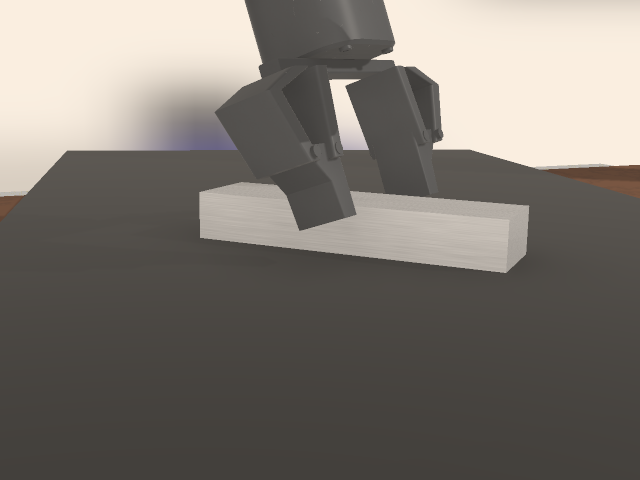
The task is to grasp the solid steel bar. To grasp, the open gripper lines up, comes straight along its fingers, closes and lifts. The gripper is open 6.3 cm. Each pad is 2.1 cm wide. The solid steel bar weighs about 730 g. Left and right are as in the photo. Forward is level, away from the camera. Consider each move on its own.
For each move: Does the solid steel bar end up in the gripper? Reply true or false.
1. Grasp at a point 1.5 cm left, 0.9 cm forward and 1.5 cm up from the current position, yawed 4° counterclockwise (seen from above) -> false
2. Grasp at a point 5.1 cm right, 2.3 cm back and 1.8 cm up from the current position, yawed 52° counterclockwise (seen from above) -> false
